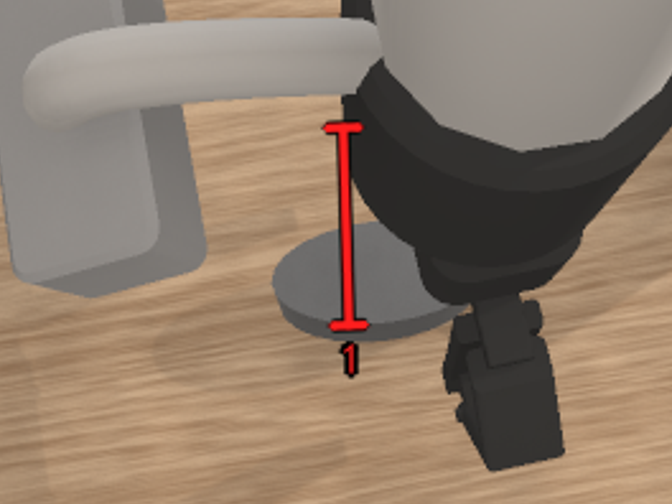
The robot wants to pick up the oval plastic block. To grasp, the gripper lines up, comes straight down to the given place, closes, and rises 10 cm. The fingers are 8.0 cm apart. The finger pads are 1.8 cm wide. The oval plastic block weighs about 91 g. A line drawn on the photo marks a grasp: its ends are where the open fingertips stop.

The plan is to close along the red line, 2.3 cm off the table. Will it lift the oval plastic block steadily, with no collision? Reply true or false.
false
